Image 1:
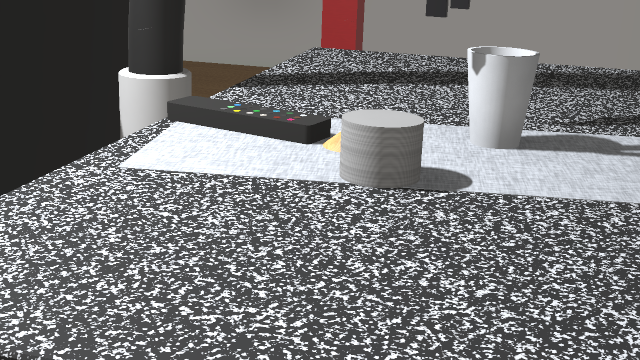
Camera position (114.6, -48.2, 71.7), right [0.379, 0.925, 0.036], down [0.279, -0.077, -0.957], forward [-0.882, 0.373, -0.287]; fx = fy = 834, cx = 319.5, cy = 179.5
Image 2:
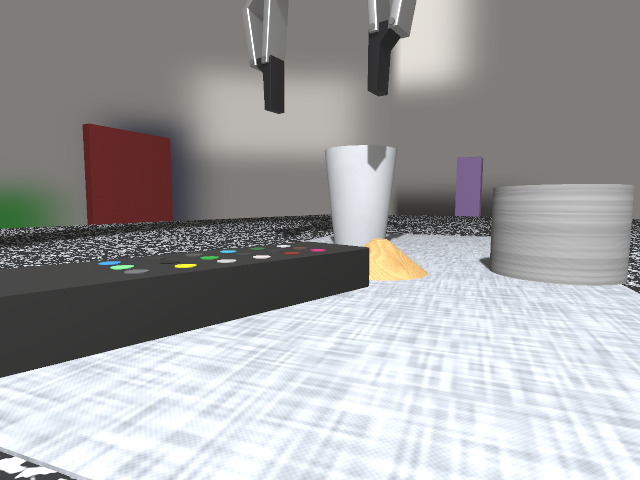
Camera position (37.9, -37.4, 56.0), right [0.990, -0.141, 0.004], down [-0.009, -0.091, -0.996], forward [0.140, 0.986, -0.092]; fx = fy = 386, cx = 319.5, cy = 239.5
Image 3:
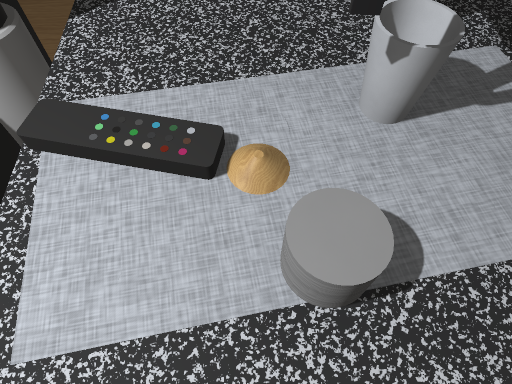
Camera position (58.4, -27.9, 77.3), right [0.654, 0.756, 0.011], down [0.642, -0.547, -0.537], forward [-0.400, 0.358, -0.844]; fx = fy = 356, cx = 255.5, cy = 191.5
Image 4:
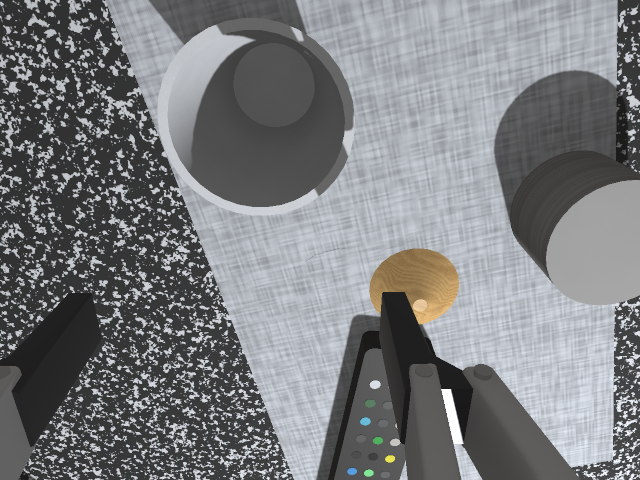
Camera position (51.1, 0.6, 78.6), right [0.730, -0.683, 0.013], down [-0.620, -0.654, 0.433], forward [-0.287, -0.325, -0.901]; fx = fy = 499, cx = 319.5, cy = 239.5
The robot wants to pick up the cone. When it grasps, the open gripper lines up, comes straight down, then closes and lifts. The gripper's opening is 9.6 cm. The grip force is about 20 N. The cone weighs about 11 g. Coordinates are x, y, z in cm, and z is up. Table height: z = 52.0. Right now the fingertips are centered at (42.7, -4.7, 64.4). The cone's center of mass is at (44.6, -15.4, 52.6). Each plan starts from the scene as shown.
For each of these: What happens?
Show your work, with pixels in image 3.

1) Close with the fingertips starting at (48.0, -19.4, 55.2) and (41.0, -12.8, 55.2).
Open fingertips: (247, 198) and (253, 104)
Their height above the table: 3.2 cm
Way in: clear.
Between the pads: nothing. They close 1.3 cm short of it.
Answer: The fingers miss it, and close on air.

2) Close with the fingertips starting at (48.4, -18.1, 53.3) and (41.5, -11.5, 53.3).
Open fingertips: (264, 206) and (267, 116)
Their height above the table: 1.3 cm
Way in: clear.
The fingers overlap it by 0.7 cm from their tips.
They meet a corner or a slope.
That's too steep for friction to hold.
Answer: It slips out of the fingers as they lift.
